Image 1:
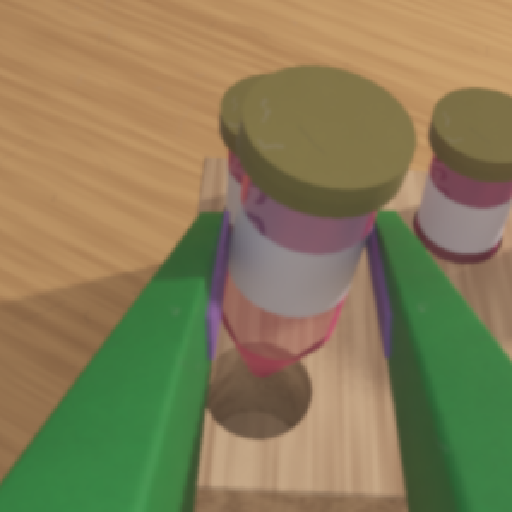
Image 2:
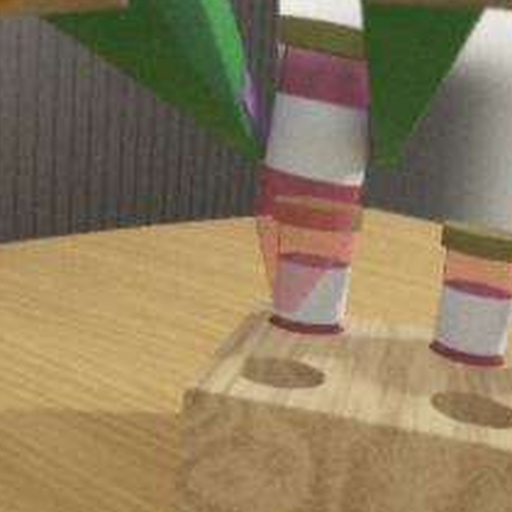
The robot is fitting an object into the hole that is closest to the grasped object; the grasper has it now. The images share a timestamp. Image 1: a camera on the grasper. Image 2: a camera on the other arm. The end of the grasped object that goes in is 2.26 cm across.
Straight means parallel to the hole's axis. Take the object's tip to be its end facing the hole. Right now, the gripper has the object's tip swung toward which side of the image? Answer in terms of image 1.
Left
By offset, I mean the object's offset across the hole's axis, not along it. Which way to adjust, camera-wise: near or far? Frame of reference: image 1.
Far.
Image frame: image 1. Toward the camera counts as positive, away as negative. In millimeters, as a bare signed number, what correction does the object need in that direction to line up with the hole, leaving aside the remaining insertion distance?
-5.7
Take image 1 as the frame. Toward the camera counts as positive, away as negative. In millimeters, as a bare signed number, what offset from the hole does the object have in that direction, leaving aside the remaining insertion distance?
5.7
